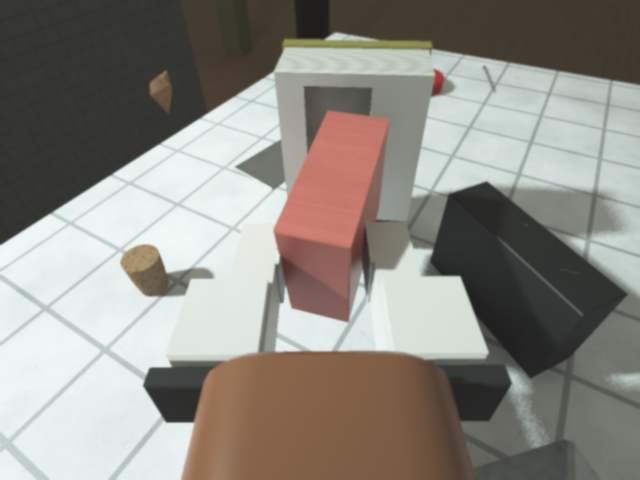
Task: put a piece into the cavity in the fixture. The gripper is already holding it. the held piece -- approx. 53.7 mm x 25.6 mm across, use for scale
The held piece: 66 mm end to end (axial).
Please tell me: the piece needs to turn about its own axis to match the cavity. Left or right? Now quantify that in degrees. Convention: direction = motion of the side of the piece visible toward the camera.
0 degrees
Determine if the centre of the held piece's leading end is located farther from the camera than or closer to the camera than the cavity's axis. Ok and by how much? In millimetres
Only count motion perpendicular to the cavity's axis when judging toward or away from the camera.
closer, 0.6 mm
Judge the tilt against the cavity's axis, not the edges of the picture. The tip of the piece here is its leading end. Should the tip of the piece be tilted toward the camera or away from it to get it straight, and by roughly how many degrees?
Away from the camera, 8°
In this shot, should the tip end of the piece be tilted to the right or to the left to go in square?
It should be tilted to the left.
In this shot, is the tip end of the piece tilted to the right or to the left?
It's tilted to the right.
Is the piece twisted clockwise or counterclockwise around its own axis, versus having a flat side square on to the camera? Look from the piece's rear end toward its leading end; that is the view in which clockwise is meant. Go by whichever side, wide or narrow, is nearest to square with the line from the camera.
counterclockwise
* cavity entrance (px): [337, 144]
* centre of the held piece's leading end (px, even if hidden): [356, 163]
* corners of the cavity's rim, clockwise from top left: [303, 85], [372, 87], [364, 192], [309, 189]
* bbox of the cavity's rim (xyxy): [303, 85, 372, 192]
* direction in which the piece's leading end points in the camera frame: [0.28, -0.77, 0.57]
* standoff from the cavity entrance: 15.2 mm
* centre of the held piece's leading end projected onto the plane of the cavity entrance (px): [357, 145]
